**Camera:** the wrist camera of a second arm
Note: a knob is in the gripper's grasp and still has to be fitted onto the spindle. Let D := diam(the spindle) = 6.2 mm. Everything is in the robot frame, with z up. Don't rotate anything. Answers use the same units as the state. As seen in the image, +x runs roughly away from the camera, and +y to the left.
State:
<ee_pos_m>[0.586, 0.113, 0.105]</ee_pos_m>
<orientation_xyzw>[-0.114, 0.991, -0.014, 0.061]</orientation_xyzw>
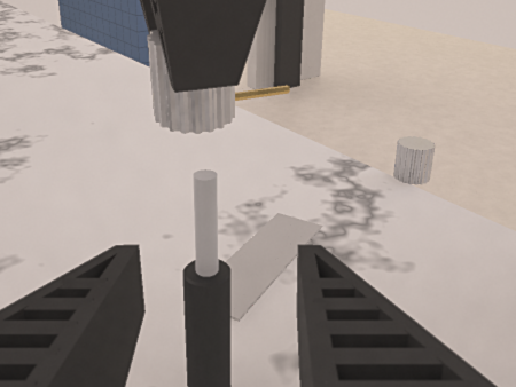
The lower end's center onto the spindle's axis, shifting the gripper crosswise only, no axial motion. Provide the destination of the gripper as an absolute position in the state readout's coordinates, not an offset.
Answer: [0.577, 0.111, 0.105]
